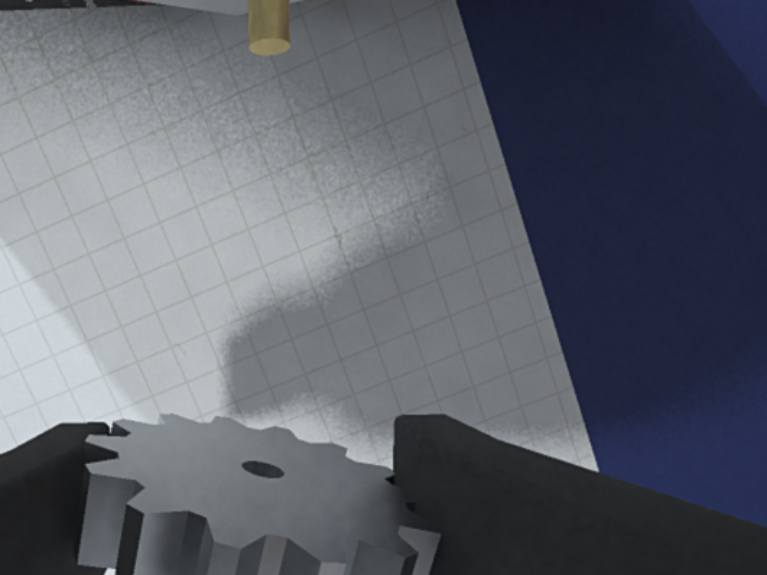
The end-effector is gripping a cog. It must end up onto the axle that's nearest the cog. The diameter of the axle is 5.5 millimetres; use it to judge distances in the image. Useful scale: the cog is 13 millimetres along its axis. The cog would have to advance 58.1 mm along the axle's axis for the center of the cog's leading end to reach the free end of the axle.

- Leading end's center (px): [263, 469]
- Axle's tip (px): [269, 47]
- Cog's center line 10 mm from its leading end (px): [249, 529]
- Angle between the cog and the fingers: 92.3°
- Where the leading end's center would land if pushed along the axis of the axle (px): [254, 39]
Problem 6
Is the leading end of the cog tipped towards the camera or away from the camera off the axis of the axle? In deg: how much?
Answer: Towards, 2.0°
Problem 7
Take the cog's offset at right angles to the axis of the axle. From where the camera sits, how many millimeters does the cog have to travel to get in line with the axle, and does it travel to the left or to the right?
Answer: 2.0 mm, to the right
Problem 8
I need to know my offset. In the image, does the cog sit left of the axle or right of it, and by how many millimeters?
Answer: Left of it, 2.0 mm
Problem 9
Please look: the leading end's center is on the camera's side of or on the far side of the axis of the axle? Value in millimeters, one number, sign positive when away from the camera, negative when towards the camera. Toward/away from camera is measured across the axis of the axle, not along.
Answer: -2.7
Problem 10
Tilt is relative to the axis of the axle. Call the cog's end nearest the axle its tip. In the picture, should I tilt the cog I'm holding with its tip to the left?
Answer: Yes
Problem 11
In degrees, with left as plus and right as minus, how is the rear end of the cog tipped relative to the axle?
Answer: +13.1°
